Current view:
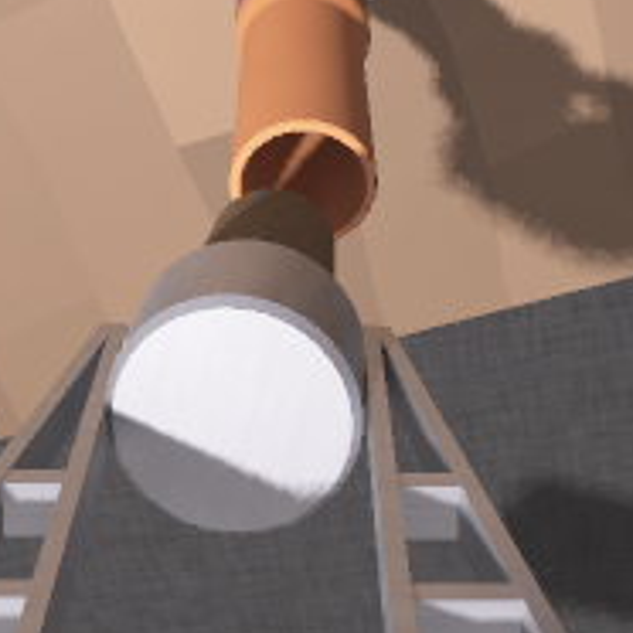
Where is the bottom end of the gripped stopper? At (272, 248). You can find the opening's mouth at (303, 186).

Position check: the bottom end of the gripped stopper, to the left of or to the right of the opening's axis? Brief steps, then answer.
Tip at (272, 248), opening at (303, 186)
Gap along the axis ≈ 15.5 mm
Pushed straight in, it lands at (274, 186)
Its miss has a component of 29.0 px left
Scale that way ≈ 6.84 px/mm
Offset = 29.0 / 6.84 = 4.2 mm
So: Left
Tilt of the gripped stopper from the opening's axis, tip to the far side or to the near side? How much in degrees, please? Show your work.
Tip at (272, 248)
30 mm back along its center line: (247, 354)
If it were straight, that would be at (267, 407)
The difference has a component of 48.0 px to the near side
At about 7.14 px/mm, that's 48.0 / 7.14 = 6.7 mm
Its back end leans asin(6.7 / 30) = 13° that way, so its tip points to the far side
So: 13 degrees to the far side
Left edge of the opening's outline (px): (239, 185)
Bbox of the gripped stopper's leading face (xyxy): [210, 189, 335, 307]
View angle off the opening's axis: 32 degrees
